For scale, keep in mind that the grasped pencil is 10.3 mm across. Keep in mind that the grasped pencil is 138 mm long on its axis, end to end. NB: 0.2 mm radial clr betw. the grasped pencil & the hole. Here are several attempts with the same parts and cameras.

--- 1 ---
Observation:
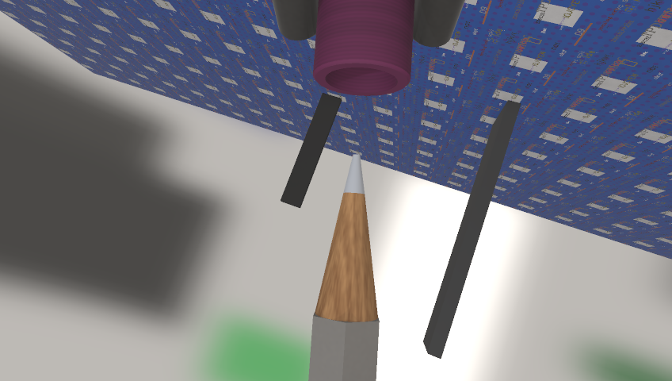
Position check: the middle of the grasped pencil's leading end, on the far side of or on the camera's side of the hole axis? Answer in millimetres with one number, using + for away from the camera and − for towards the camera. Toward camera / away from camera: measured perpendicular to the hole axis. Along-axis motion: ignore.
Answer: 0
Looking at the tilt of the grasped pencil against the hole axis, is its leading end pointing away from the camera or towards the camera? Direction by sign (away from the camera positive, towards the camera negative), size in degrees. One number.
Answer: 0
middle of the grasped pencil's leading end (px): (356, 154)
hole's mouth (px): (361, 81)
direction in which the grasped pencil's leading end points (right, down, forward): [0.07, -0.99, 0.10]

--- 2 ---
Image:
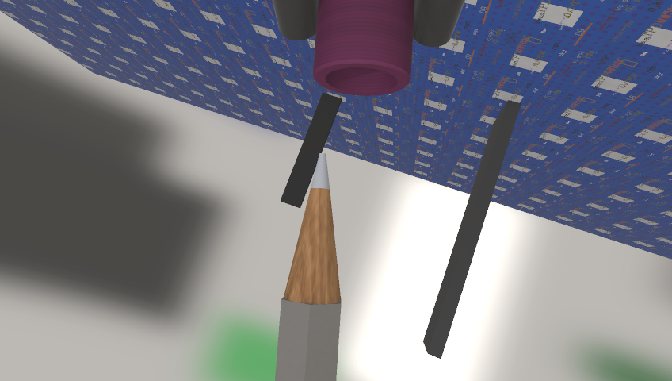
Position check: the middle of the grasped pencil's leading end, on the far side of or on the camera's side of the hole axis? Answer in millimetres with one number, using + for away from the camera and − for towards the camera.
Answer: +6
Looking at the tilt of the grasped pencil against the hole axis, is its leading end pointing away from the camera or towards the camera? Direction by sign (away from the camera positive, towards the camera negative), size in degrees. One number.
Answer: 0
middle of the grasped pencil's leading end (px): (322, 153)
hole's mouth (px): (361, 81)
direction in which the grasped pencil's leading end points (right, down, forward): [0.07, -0.99, 0.10]

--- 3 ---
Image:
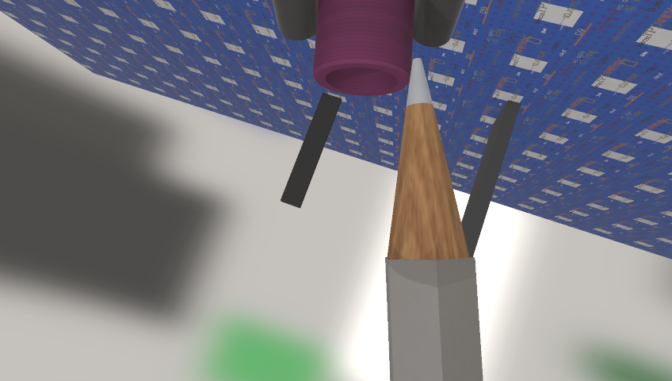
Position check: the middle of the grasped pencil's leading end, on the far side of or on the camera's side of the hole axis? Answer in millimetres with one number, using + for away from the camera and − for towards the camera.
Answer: -13
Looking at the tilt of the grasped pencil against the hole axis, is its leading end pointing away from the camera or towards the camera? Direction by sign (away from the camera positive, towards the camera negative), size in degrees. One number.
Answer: +1
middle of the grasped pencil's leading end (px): (417, 59)
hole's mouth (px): (361, 81)
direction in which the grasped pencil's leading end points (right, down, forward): [-0.03, -0.99, 0.12]

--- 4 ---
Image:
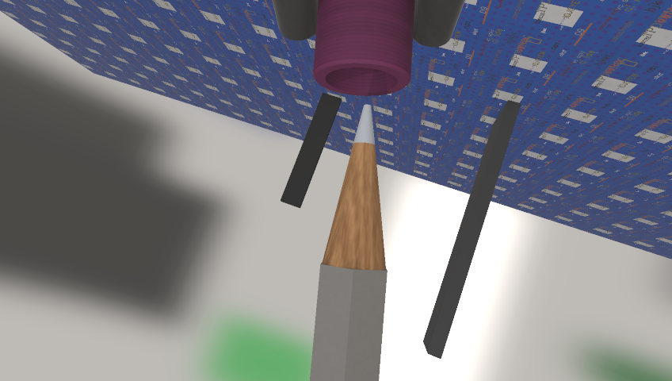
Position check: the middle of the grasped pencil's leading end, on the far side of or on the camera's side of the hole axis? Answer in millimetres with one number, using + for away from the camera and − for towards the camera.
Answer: -2
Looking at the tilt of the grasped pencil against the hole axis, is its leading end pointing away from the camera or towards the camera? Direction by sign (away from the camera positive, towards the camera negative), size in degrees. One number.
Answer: -1
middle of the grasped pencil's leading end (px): (367, 105)
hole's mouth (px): (361, 81)
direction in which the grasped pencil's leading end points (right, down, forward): [0.09, -0.99, 0.08]

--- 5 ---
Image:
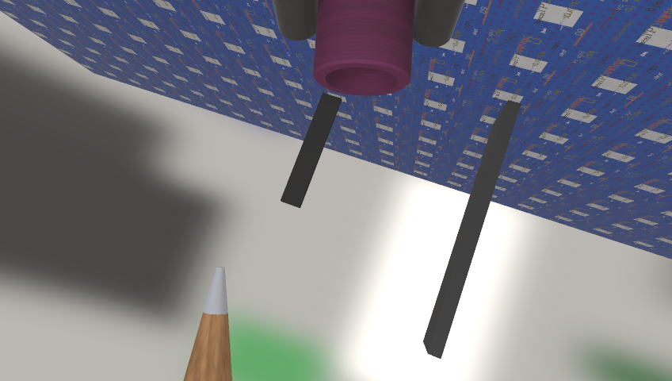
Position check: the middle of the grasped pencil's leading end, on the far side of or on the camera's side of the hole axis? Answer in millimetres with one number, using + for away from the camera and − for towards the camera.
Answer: -3
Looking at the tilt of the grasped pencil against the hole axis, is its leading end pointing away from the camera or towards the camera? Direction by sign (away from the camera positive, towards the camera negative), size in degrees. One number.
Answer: +3
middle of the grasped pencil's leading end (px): (220, 267)
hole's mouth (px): (361, 81)
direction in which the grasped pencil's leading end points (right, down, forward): [0.07, -0.99, 0.15]

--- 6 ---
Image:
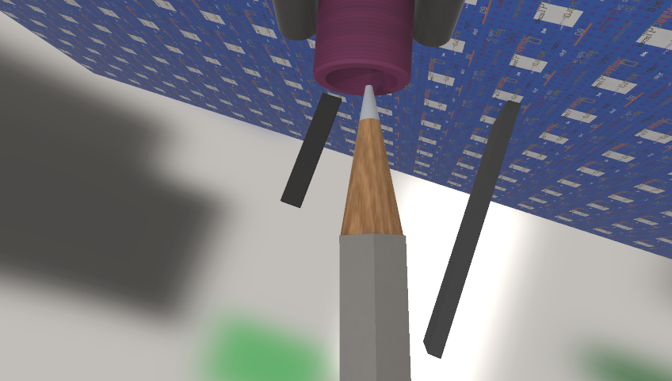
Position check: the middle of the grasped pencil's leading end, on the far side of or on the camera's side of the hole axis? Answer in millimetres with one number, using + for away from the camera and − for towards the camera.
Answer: +1
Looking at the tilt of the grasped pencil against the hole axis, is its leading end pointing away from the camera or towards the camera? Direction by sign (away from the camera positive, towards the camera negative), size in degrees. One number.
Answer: +6
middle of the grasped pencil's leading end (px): (368, 86)
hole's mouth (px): (361, 81)
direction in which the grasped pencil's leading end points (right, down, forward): [0.00, -0.98, 0.21]

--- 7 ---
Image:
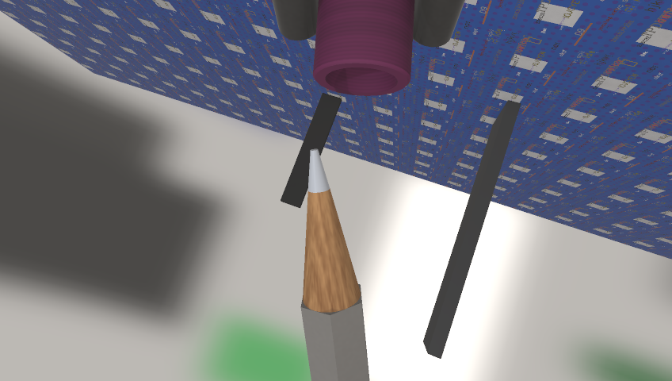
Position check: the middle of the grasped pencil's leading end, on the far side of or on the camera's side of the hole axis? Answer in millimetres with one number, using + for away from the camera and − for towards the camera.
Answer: -4
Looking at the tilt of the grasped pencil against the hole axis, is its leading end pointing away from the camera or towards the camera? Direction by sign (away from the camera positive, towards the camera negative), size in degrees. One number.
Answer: -23
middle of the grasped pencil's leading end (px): (314, 149)
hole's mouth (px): (361, 81)
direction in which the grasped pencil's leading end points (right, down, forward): [-0.10, -0.95, -0.29]

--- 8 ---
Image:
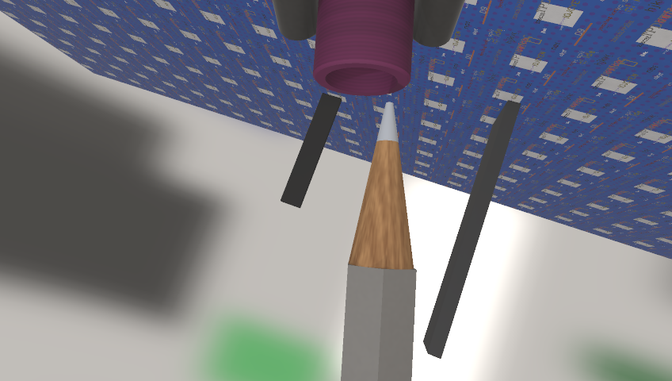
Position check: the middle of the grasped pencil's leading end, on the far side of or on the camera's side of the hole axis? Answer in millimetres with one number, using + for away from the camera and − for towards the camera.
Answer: -2
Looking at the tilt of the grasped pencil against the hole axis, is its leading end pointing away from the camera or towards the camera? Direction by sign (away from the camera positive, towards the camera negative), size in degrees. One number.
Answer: 0
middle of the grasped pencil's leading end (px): (389, 103)
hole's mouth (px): (361, 81)
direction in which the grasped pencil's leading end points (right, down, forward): [0.07, -0.99, 0.10]
